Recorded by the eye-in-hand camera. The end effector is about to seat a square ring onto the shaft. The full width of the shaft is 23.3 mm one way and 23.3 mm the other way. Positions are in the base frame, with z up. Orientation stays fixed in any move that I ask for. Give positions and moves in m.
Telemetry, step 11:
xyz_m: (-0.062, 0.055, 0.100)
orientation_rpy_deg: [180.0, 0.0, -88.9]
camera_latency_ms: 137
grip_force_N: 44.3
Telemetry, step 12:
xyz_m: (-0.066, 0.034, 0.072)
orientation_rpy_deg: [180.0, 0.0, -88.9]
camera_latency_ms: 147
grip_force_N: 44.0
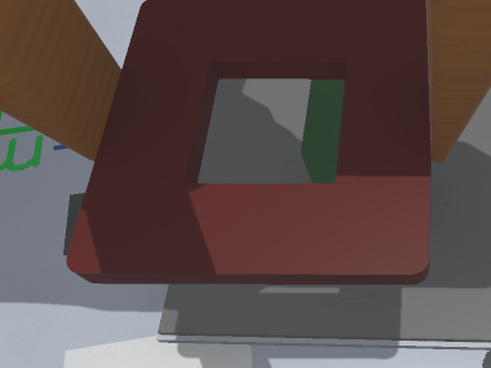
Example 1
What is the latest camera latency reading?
147 ms
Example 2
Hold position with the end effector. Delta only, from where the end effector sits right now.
(0.000, 0.000, 0.000)
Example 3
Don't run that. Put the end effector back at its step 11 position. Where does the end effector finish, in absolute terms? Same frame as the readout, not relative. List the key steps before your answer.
Now at (-0.066, 0.034, 0.072)
Move by (0.004, 0.021, 0.028)
x: -0.066 + 0.004 = -0.062
y: 0.034 + 0.021 = 0.055
z: 0.072 + 0.028 = 0.100
=> (-0.062, 0.055, 0.100)
